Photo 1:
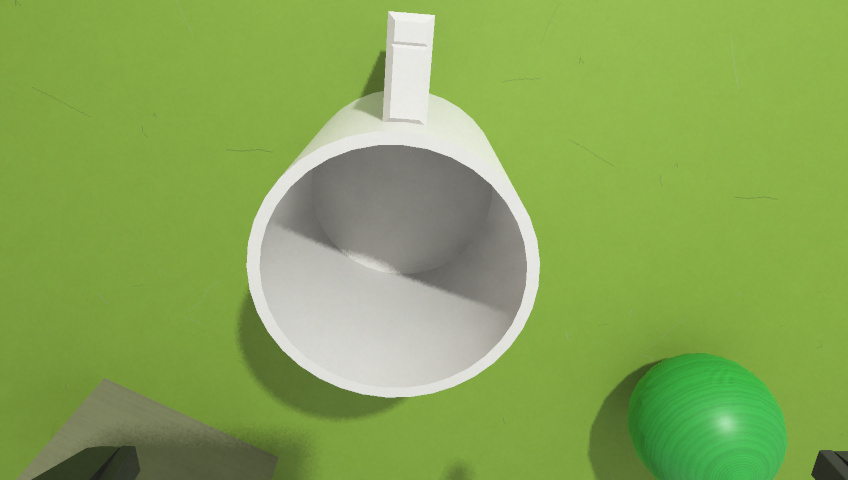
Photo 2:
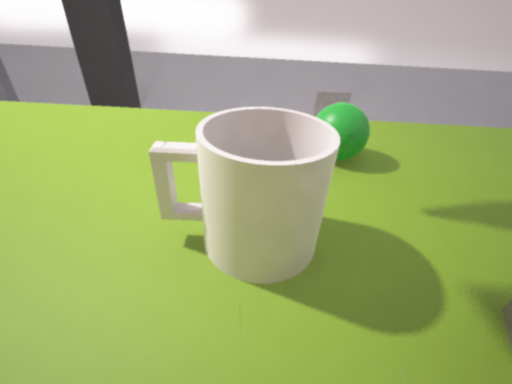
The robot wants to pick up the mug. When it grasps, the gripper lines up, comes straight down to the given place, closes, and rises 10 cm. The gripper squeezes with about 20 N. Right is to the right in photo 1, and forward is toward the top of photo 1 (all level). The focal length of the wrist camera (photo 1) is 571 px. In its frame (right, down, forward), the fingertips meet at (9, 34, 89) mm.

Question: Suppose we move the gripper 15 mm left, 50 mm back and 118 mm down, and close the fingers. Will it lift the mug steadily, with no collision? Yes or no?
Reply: No
